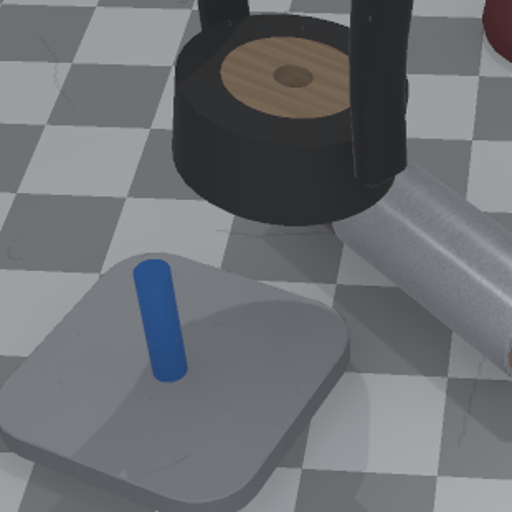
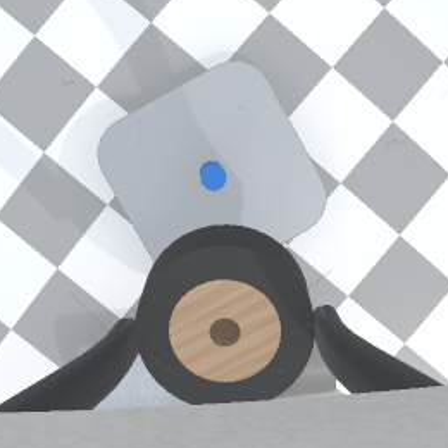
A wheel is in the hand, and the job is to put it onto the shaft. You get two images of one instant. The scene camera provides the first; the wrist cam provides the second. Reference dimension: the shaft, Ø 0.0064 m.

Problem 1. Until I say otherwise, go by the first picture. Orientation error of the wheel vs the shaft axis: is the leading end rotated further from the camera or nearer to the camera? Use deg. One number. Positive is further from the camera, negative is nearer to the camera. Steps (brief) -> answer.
Leading end at (285, 158)
10 mm back along its center line: (289, 110)
If it were straight, that would be at (280, 111)
The difference has a component of 0.4 px further from the camera
At about 3.53 px/mm, that's 0.4 / 3.53 = 0.1 mm
Its tail end leans asin(0.1 / 10) = 1° that way, so its leading end points nearer to the camera
So: -1

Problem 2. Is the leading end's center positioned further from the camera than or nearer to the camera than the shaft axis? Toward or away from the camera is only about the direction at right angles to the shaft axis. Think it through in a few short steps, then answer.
Leading end at (285, 158), shaft at (151, 271)
Gap along the axis ≈ 9.1 mm
Pushed straight on, it lands at (289, 198)
Its miss has a component of 53.6 px further from the camera
Scale that way ≈ 3.74 px/mm
Offset = 53.6 / 3.74 = 14.3 mm
So: Further
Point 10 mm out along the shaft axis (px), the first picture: (143, 226)
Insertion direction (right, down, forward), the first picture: [0.03, 0.73, 0.69]
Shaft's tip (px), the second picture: (213, 177)
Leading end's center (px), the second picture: (226, 303)
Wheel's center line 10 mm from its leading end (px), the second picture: (225, 319)
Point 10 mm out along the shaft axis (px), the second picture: (214, 180)
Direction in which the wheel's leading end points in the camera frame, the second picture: [-0.07, -0.32, 0.95]
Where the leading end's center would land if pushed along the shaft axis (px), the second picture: (224, 294)
